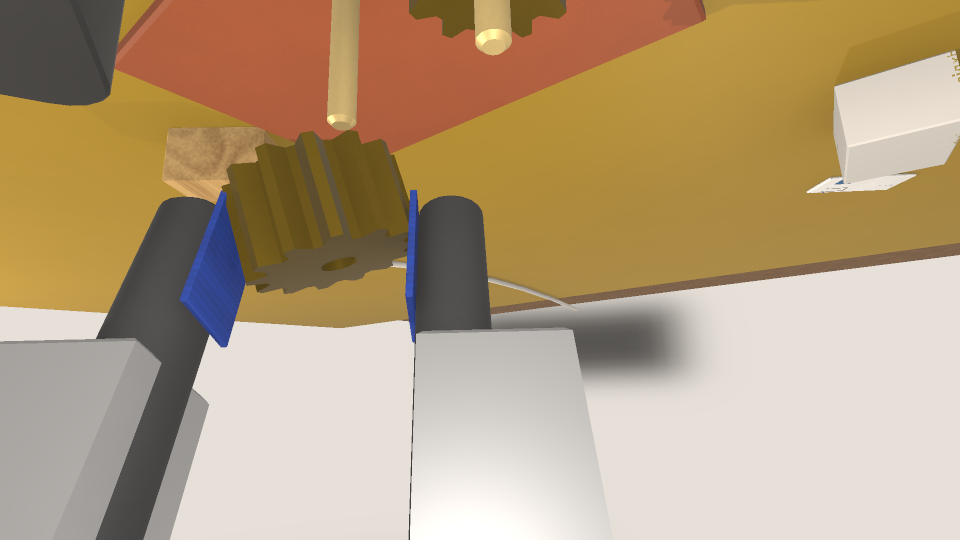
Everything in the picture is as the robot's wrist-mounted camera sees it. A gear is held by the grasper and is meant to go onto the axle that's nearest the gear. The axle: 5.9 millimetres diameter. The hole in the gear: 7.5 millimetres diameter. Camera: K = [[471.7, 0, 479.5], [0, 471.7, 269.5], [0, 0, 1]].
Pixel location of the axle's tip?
(341, 126)
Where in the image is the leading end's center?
(313, 176)
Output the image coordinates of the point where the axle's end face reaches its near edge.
(342, 121)
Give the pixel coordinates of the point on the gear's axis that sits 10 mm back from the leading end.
(326, 220)
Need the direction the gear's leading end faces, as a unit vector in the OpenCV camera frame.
[-0.32, -0.93, 0.18]
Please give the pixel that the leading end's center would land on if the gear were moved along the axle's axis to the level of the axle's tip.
(315, 130)
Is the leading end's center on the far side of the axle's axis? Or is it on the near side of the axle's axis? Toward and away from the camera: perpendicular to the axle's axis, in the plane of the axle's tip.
Far side
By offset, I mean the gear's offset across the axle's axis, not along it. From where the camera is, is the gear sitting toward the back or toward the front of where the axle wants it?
back
